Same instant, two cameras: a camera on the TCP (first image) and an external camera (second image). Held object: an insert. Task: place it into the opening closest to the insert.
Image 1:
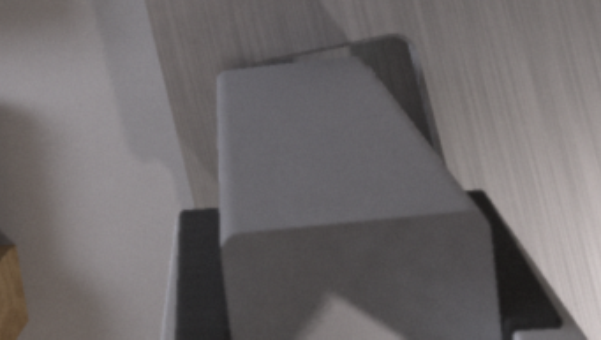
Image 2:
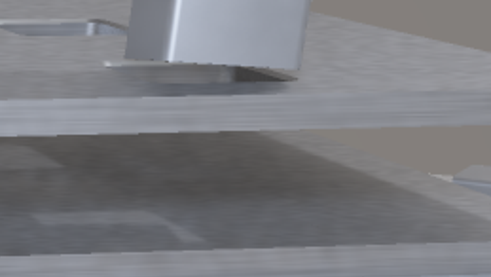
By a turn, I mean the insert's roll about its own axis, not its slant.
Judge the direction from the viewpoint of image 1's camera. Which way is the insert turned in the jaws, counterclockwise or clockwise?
Counterclockwise
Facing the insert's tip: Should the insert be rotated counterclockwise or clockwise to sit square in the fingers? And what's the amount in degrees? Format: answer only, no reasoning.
Counterclockwise, 2°
